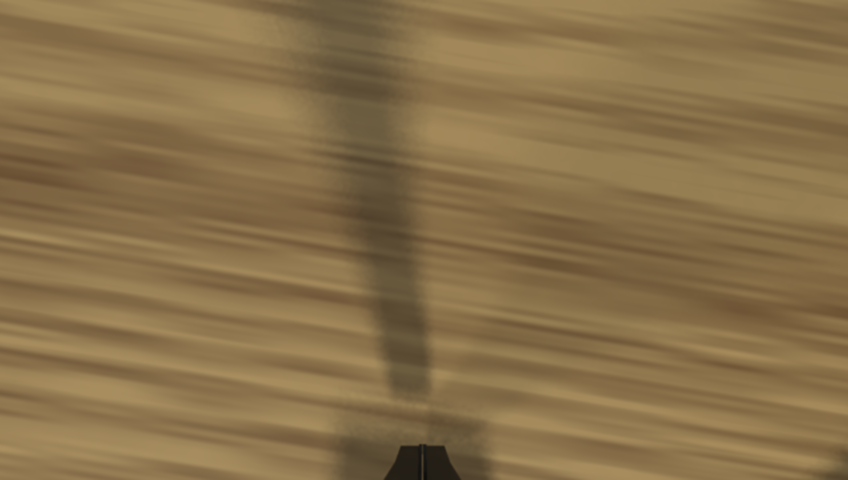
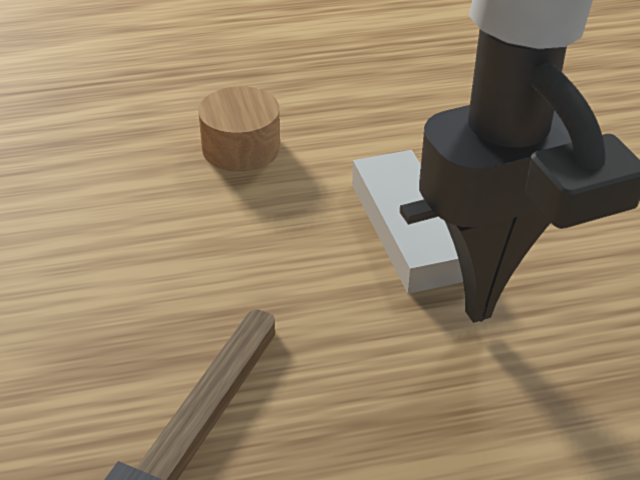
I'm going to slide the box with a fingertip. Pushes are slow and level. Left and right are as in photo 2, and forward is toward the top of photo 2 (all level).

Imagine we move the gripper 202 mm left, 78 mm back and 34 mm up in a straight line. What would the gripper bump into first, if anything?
Nothing
